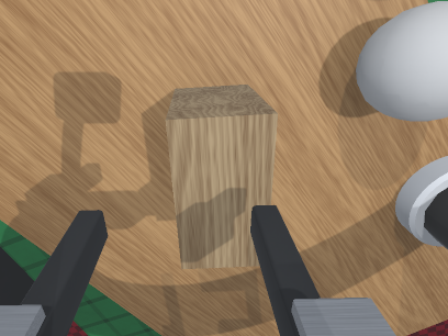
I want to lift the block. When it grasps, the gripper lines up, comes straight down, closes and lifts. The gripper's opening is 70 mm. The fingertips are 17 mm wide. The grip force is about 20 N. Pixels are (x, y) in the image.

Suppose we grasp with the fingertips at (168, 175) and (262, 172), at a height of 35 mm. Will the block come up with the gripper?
Yes.
